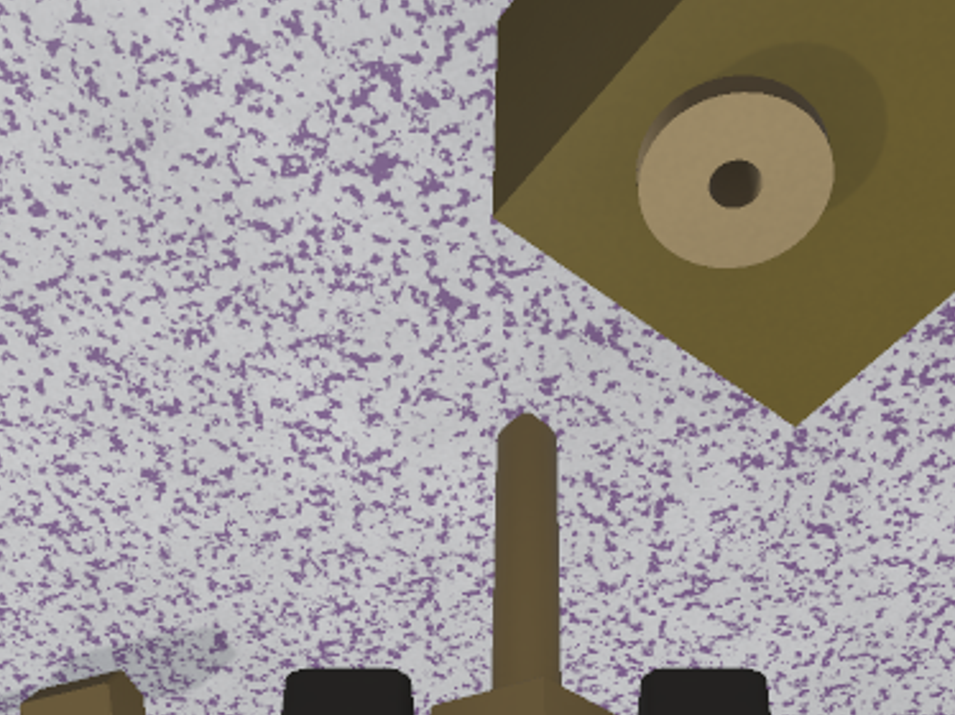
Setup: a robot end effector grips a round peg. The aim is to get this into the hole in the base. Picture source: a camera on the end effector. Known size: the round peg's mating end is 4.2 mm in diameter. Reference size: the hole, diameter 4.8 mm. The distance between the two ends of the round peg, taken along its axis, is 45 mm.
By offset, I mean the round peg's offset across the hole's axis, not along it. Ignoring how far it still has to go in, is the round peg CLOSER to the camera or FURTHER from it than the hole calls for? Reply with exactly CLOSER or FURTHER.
CLOSER
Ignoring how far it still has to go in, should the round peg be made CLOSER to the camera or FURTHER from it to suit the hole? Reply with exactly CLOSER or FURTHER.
FURTHER
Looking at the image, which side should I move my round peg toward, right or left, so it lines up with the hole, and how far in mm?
Right, 18 mm
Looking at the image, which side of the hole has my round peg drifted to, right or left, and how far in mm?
Left, 18 mm
